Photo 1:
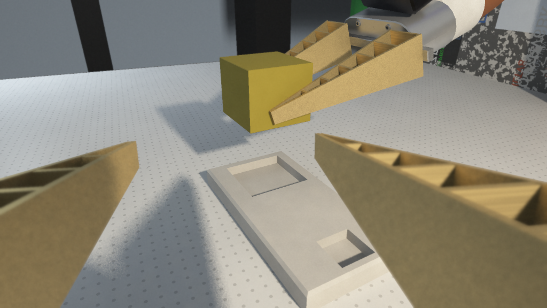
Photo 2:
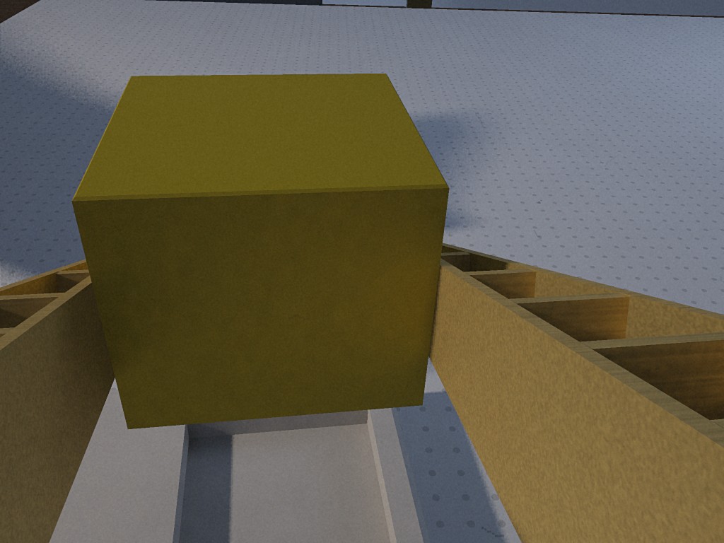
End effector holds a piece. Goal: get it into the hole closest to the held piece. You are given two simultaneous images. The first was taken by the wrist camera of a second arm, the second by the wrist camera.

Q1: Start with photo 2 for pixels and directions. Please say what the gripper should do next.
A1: It's lined up and straight, so guide it straight in.

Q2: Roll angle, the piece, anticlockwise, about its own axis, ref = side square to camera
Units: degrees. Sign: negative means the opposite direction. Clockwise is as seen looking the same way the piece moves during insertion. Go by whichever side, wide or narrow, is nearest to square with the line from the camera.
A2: 0
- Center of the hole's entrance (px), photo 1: (265, 173)
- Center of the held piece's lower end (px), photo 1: (265, 116)
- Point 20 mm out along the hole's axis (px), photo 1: (265, 152)
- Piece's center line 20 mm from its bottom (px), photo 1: (265, 91)
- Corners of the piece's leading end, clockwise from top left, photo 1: (223, 112), (277, 102), (310, 121), (250, 134)
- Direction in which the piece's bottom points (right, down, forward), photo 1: [0.00, 0.89, 0.45]
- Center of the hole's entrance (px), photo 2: (282, 486)
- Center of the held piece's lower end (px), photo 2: (275, 326)
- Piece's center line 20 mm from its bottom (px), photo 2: (270, 240)
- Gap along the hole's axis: 5.02 cm
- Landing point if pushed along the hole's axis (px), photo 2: (283, 487)
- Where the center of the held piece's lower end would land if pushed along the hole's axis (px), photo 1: (266, 173)
